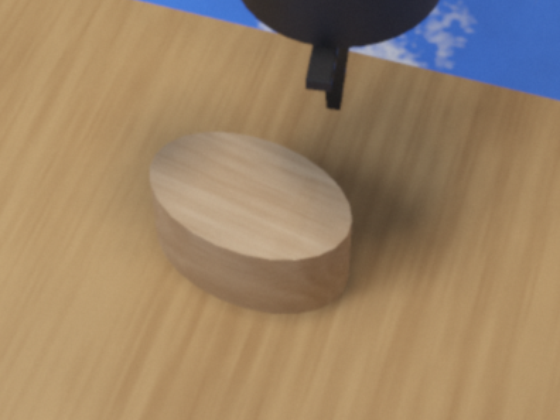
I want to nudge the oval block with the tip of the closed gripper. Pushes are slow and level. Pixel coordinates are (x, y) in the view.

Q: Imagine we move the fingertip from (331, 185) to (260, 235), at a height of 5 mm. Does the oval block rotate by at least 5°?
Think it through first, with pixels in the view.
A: In the view, it goes mostly left.
The center of mass is at (250, 222). Projected to the push's height, it's at (251, 243).
The push's line passes through the center of mass.
Pushing left, through the center of mass, slides it with almost no turn.
Answer: No.
